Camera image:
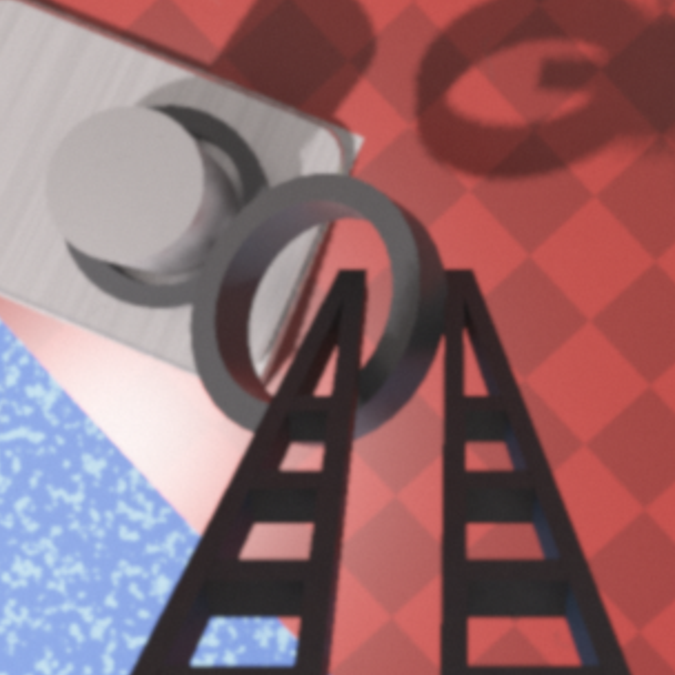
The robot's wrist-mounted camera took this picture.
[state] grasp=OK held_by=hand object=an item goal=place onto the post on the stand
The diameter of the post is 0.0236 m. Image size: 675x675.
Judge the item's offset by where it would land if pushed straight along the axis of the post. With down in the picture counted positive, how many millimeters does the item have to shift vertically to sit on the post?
-20 mm
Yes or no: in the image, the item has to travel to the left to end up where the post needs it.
Yes
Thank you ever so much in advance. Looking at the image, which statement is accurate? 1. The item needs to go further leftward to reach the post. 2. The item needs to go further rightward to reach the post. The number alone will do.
1
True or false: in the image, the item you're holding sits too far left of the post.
False
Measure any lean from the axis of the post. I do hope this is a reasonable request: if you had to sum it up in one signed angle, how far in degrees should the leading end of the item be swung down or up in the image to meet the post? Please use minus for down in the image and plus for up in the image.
+12°
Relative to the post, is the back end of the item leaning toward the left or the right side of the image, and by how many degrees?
Toward the left side, 28 degrees
